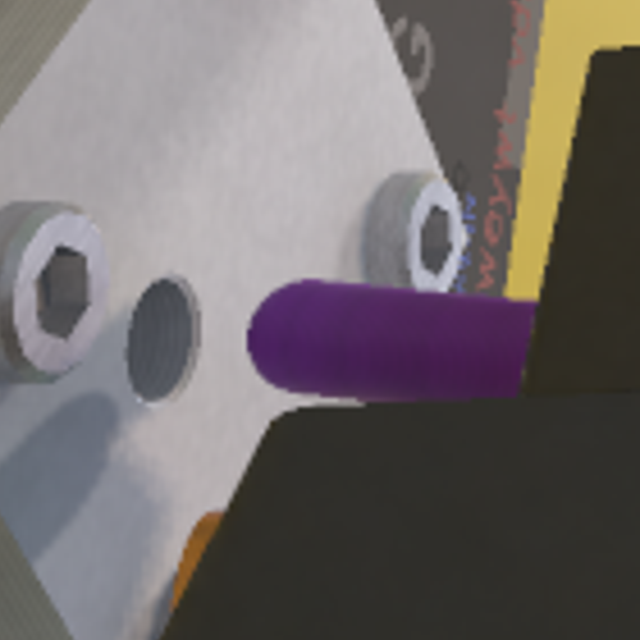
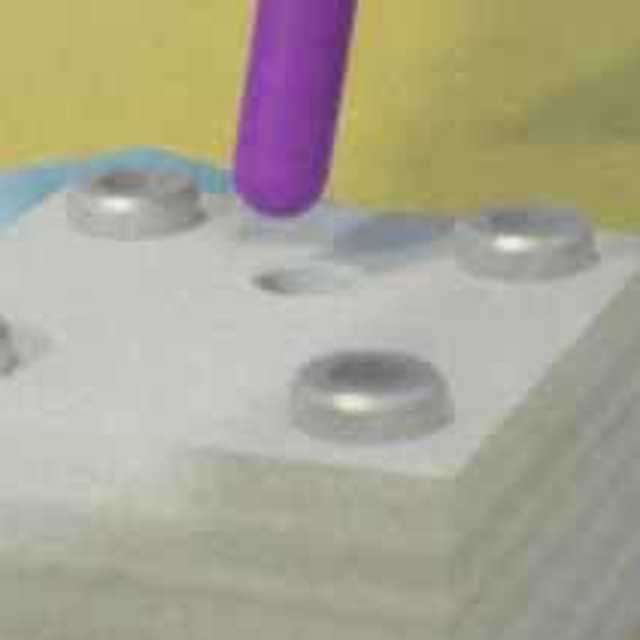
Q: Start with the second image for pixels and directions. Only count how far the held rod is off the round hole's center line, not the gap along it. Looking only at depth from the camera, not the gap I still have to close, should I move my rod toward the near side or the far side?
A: Toward the far side.
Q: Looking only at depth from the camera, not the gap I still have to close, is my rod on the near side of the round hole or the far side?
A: It's on the near side.
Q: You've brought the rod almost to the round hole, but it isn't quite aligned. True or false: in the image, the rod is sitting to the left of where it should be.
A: True
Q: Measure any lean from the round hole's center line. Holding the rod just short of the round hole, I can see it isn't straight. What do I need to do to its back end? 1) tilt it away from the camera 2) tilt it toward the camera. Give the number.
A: 2
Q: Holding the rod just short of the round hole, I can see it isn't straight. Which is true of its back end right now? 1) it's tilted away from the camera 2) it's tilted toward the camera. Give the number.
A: 1
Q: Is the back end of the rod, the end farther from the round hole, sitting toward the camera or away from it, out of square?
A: Away from it
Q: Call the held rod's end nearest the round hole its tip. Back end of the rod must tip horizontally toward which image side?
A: Left
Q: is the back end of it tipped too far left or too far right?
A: right
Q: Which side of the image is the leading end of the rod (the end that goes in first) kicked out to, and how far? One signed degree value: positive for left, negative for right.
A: 10°
